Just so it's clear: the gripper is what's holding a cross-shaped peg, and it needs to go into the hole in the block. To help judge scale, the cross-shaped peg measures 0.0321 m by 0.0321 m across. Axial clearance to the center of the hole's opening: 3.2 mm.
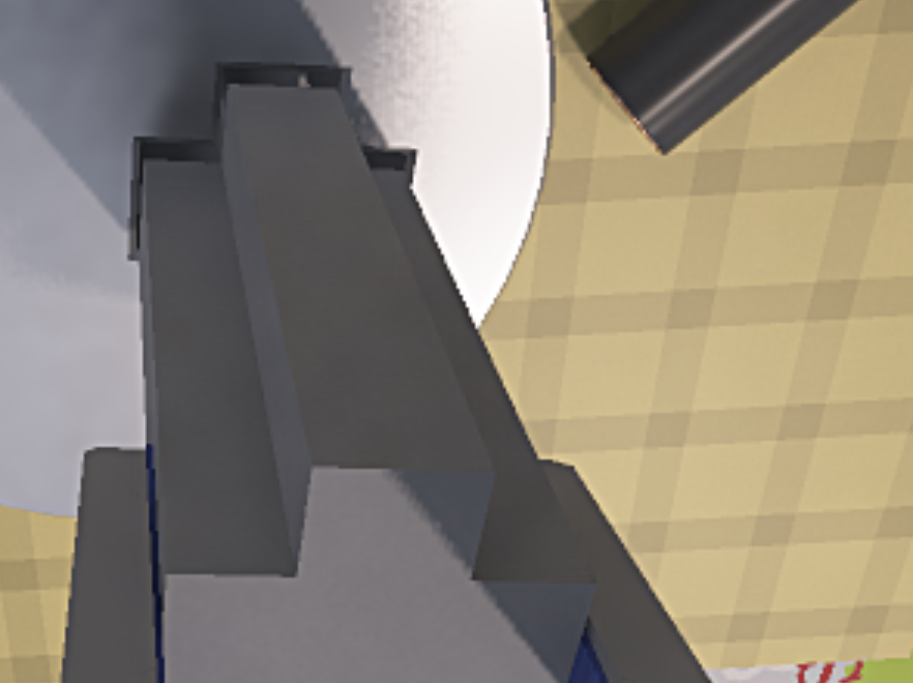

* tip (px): (268, 215)
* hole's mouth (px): (269, 205)
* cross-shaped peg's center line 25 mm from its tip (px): (290, 304)
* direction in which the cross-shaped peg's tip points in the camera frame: [-0.03, -0.59, 0.81]
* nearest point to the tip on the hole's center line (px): (272, 215)
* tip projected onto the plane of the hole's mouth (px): (266, 205)
